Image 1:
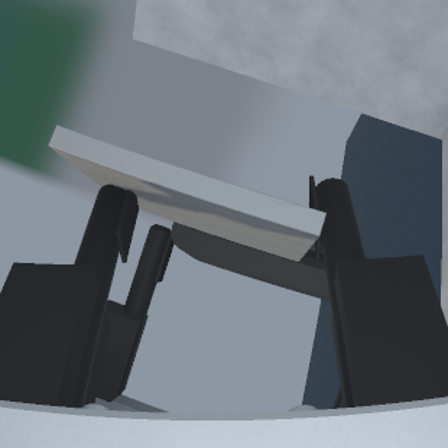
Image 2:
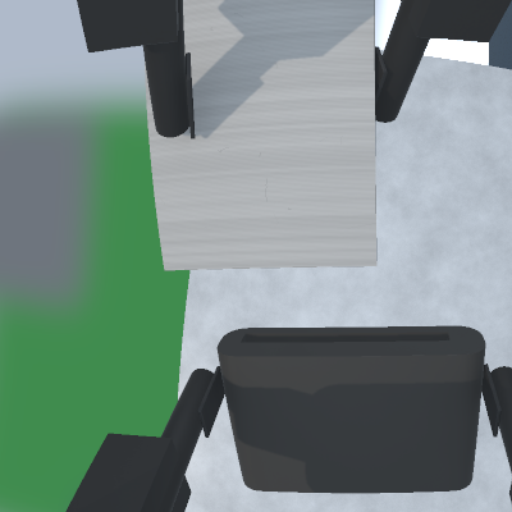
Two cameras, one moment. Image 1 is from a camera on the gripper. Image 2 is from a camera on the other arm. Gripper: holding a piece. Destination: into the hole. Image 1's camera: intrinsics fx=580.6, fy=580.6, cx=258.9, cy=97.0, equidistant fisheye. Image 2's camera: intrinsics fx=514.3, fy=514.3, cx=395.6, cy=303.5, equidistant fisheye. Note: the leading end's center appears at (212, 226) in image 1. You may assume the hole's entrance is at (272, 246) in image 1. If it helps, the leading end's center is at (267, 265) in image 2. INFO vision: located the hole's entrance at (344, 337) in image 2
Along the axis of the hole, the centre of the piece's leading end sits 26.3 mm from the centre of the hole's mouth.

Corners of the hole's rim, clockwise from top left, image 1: (195, 213), (355, 262), (350, 277), (190, 228)
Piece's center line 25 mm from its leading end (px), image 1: (205, 216)
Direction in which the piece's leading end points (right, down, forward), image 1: [0.01, 0.35, 0.94]
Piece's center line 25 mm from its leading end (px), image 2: (261, 186)
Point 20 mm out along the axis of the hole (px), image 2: (341, 280)
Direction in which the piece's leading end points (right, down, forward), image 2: [0.00, 0.92, 0.38]
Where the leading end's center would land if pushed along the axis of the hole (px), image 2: (274, 340)
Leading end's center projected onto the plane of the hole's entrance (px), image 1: (217, 234)
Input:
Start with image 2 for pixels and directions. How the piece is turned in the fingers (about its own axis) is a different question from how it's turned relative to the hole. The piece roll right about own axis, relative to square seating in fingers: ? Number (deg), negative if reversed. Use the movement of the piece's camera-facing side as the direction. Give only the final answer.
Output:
-20
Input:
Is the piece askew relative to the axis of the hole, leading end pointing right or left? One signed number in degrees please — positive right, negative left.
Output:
0
